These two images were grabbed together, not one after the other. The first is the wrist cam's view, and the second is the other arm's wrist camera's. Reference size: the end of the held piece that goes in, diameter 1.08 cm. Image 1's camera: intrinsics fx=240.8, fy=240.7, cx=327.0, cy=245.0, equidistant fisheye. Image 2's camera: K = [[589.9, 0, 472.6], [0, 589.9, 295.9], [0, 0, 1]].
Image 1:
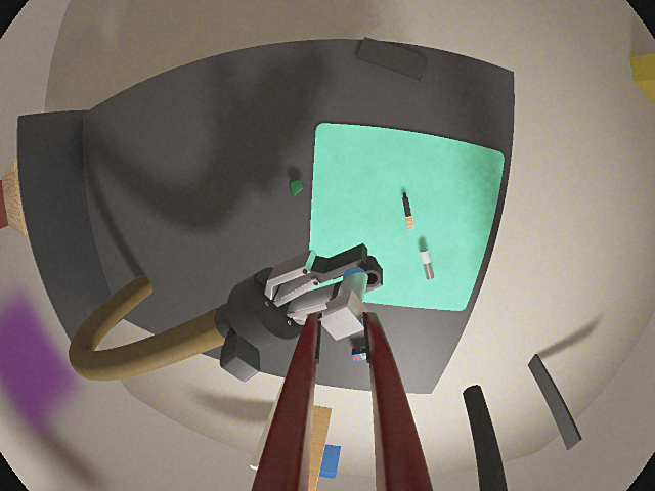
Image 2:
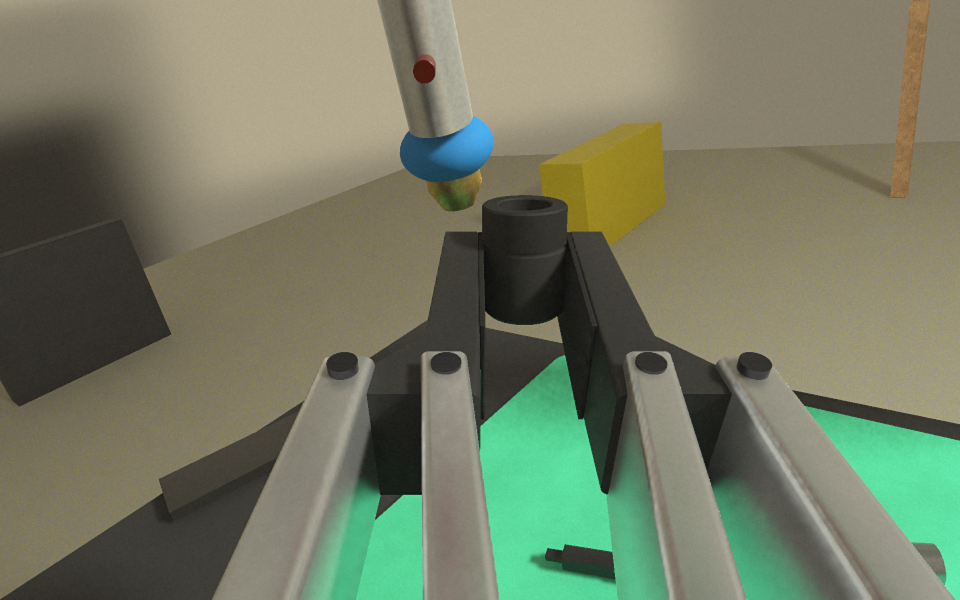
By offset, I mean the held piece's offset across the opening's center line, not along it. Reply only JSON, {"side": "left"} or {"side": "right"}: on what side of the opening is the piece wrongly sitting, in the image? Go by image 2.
{"side": "left"}

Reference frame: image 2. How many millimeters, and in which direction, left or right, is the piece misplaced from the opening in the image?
13.3 mm, left

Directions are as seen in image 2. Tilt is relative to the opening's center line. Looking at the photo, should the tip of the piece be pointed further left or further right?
It should be pointed further left.

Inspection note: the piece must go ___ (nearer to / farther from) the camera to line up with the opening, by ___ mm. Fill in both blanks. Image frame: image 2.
Farther from, 4.0 mm

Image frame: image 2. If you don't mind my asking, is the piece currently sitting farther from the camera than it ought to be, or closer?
closer

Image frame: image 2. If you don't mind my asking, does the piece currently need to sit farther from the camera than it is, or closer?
farther

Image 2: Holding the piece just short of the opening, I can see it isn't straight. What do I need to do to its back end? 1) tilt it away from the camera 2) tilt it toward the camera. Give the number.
1

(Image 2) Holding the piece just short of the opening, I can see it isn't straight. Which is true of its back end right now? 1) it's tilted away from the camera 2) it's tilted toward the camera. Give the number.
2
